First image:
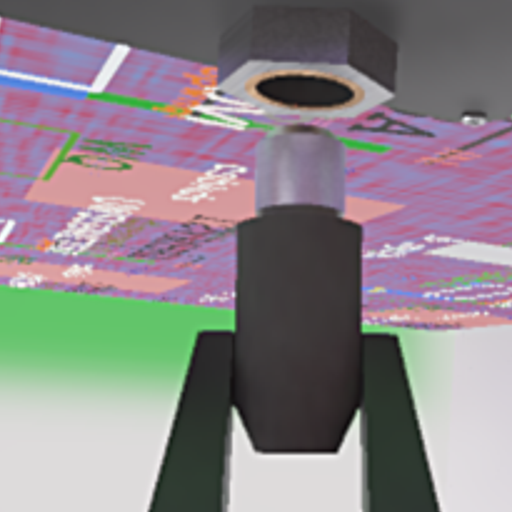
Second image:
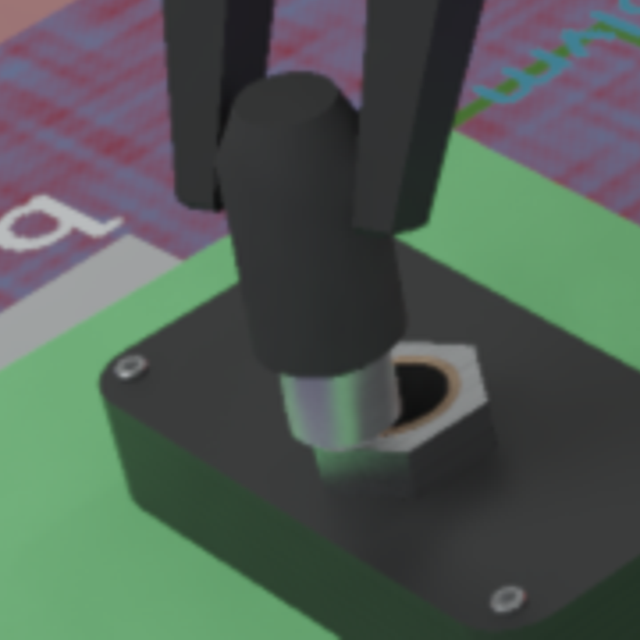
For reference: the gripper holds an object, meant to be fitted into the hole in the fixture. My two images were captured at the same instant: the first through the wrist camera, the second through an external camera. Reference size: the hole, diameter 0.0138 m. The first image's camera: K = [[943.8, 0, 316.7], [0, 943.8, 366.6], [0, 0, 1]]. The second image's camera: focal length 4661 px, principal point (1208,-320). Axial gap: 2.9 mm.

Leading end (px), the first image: (301,134)
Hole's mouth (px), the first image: (304,91)
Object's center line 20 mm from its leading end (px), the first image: (299,268)
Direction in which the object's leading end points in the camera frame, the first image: [0.01, -1.00, 0.07]
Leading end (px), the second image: (347,427)
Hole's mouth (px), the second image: (394,395)
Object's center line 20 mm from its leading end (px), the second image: (322,290)
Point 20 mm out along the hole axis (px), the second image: (360,262)
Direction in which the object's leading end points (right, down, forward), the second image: [0.07, 0.89, 0.46]
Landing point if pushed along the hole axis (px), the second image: (352,447)
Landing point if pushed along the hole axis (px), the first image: (302,114)
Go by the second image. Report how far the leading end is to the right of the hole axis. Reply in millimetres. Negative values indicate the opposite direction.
-6.4
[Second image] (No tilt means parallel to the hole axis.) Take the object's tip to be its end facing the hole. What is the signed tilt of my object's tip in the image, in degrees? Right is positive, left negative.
-3°
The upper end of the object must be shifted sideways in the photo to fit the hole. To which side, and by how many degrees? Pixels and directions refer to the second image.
Left, 3°
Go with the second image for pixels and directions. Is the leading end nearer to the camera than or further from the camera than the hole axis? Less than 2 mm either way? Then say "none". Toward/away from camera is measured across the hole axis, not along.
Nearer
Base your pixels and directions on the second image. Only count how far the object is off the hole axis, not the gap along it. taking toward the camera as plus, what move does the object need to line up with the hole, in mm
-8.2 mm
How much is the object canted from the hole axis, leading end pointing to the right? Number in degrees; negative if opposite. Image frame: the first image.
-3
